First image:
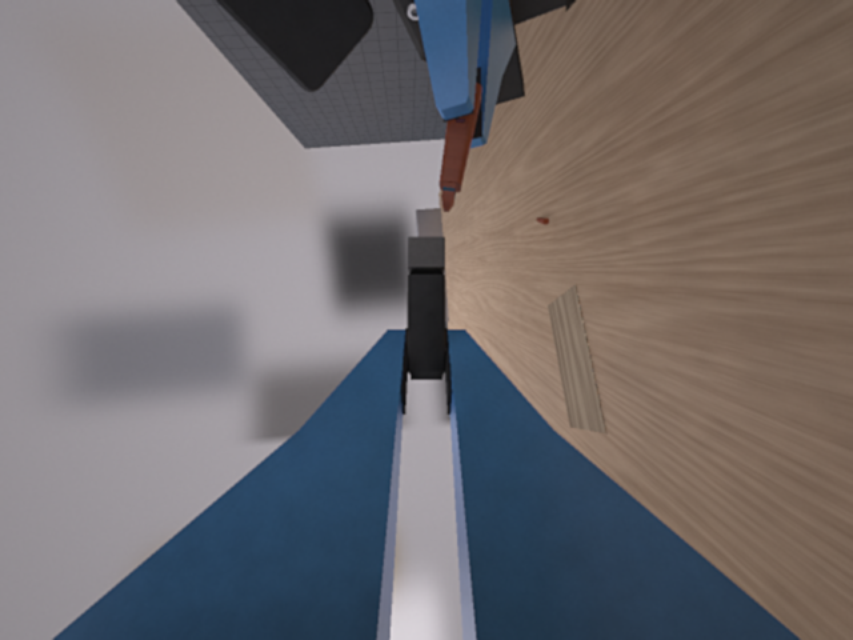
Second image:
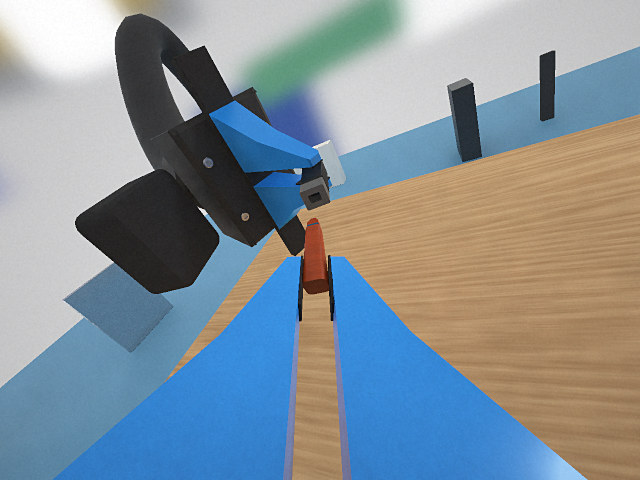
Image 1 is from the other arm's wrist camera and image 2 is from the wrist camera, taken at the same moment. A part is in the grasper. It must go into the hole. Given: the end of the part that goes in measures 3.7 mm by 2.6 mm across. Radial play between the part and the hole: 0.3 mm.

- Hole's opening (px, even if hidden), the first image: [426, 244]
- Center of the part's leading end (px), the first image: [445, 210]
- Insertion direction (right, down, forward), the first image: [0.00, 0.99, -0.13]
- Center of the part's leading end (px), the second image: [313, 219]
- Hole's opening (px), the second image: [315, 197]
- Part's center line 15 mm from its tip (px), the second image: [314, 253]
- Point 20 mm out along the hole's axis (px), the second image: [315, 229]
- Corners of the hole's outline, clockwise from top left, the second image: [307, 196], [319, 191], [322, 199], [311, 203]
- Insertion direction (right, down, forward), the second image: [-0.02, -0.59, 0.81]
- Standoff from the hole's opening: 6.5 mm
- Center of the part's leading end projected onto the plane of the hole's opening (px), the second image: [313, 209]
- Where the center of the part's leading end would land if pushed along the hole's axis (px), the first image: [446, 240]
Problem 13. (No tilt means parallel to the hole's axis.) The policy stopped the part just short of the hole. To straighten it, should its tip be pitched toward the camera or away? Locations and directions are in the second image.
Its tip should be pitched away from the camera.
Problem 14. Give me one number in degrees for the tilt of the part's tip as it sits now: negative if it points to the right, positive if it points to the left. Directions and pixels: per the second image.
+1.6°
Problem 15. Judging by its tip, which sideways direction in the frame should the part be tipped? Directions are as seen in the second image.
Right
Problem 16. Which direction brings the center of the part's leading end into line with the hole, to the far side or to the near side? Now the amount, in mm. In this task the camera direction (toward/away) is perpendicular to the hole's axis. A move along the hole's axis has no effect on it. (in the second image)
4.7 mm to the near side
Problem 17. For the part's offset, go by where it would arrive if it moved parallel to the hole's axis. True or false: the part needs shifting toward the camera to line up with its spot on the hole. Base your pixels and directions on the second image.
True
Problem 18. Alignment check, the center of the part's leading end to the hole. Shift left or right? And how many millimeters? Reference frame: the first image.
4.2 mm left
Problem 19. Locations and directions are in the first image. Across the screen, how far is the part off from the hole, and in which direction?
4.2 mm to the right
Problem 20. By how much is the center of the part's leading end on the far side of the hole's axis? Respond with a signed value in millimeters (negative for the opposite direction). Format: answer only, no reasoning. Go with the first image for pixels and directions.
-2.2
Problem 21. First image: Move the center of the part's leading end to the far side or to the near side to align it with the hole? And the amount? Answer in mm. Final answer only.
2.2 mm to the far side
